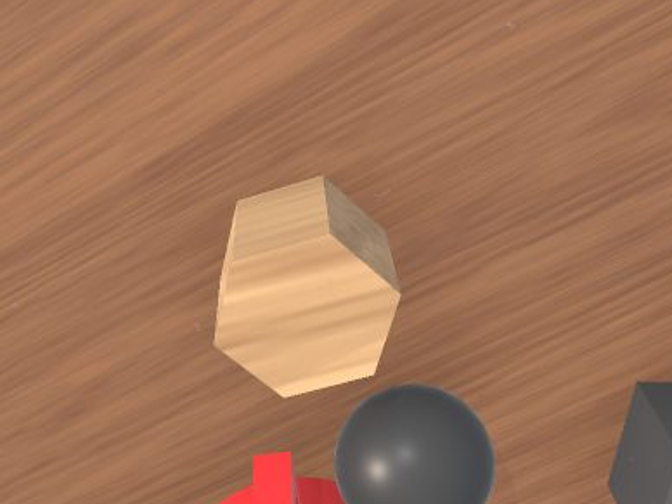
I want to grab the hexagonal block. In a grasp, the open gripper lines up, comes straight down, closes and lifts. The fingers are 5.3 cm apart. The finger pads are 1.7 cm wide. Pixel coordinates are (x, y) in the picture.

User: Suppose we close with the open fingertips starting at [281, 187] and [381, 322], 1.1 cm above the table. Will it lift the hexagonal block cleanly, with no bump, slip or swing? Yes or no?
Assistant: Yes
